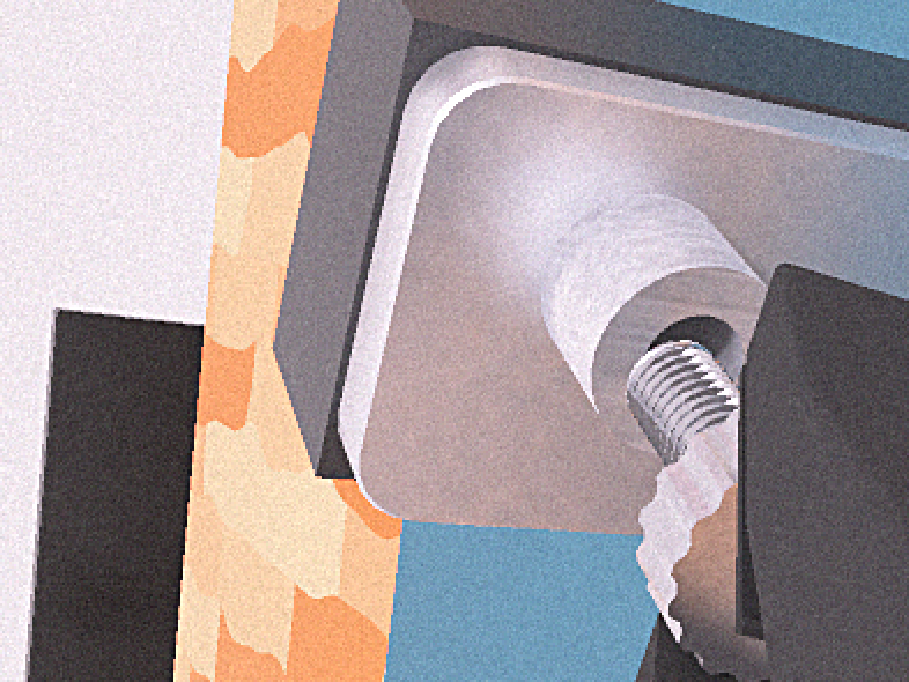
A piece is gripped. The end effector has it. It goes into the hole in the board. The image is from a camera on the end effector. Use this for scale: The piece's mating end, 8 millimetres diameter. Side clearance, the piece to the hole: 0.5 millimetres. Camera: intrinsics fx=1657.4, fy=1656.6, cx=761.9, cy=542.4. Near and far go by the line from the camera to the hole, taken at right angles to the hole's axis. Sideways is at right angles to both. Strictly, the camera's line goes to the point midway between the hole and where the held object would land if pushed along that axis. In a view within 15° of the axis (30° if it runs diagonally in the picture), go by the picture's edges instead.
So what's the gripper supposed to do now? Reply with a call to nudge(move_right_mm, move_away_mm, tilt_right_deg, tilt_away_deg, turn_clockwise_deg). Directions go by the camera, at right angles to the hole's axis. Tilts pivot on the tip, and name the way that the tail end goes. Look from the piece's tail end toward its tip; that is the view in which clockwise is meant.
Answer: nudge(2.2, 4.2, 0, 0, 0)
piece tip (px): [672, 383]
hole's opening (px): [692, 364]
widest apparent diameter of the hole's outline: 108 px
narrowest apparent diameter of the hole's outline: 88 px
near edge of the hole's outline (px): [666, 327]
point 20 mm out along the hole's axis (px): [786, 492]
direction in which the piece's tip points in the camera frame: [-0.38, -0.55, 0.75]
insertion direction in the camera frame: [-0.38, -0.55, 0.74]
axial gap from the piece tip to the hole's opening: 6.3 mm
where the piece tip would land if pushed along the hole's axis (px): [645, 345]
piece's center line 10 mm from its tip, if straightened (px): [717, 448]
